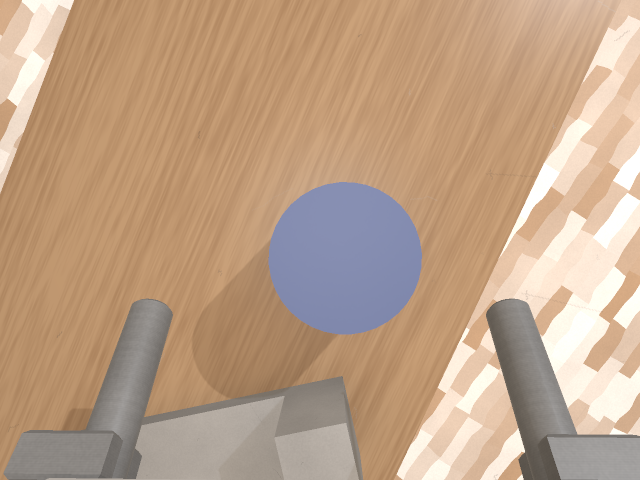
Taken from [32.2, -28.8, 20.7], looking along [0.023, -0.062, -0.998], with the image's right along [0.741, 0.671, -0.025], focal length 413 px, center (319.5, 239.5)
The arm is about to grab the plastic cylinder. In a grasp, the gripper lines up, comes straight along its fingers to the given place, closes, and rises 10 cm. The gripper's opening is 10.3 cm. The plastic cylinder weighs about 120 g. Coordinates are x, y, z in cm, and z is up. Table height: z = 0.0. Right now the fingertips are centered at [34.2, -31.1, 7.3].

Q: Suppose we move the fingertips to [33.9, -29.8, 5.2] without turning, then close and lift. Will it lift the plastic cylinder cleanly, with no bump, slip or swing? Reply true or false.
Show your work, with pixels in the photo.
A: Open fingertips: [209, 265] and [482, 264]
Their height above the table: 5.2 cm
Way in: clear.
The fingers overlap it by 1.0 cm from their tips.
Width at the pads: 5.6 cm
Once gripped, the pads press on it about 5° from head-on.
Weight: about 120 g
Center of mass: [342, 252]
The pads can hold that.
Answer: true

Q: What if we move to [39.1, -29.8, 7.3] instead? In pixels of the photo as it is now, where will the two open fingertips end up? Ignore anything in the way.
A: [308, 377] and [624, 379]

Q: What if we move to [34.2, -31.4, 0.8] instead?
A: [219, 283] and [430, 282]

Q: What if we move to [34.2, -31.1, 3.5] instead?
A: [206, 288] and [451, 288]
